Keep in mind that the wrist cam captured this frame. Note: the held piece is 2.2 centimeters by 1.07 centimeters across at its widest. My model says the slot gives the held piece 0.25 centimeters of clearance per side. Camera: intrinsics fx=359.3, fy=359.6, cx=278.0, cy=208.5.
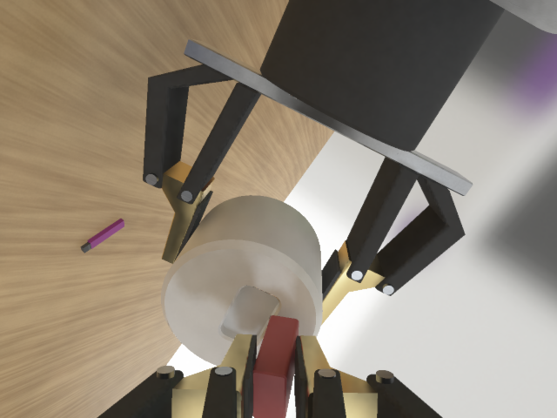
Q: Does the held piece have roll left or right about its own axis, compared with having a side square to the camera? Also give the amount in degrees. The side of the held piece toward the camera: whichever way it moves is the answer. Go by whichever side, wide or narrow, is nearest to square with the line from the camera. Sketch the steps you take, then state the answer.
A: Across its leading end, its midline runs from (271, 337) to (296, 341)
Square to the camera, that would run from (271, 335) to (296, 342)
So it's rolled about 9° left
So: 9° left
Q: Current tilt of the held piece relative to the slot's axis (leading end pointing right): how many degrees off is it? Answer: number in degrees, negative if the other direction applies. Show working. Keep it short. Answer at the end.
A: Leading end at (284, 339)
20 mm back along its center line: (272, 383)
If it were straight, that would be at (279, 384)
The difference has a component of 6.3 px left
At about 3.07 px/mm, that's 6.3 / 3.07 = 2.1 mm
Its rear end leans asin(2.1 / 20) = 6° that way, so its leading end points right
So: 6
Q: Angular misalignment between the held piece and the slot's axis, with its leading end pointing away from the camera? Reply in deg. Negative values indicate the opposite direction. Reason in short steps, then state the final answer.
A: If it were straight, the held piece would be seen about 44° from end-on
It's seen about 45° from end-on
Its rear end leans 45 - 44 = 1° farther from the camera, so its leading end points closer to the camera
So: -1
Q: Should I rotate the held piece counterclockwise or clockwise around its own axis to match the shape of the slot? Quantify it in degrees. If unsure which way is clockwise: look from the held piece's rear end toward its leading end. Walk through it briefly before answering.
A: Across its leading end, its midline runs from (271, 337) to (296, 341)
Matched to the slot, that would run from (272, 333) to (295, 345)
So it's rolled about 24° counterclockwise
So: 24° clockwise
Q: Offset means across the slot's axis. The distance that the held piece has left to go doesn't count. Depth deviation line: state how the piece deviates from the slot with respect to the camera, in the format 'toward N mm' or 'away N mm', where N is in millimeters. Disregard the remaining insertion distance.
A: away 3.3 mm
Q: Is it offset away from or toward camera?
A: Away
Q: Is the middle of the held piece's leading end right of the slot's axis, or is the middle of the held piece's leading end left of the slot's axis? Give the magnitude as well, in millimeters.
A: 14.6 mm right
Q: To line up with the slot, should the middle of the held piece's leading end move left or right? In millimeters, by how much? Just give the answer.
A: 14.6 mm left
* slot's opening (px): (248, 318)
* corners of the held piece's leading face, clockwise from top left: (271, 315), (297, 319), (295, 361), (271, 357)
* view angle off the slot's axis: 42°
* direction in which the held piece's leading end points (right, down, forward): [0.20, -0.40, 0.90]
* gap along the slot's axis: 3.8 mm
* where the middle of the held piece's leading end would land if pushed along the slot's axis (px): (284, 331)
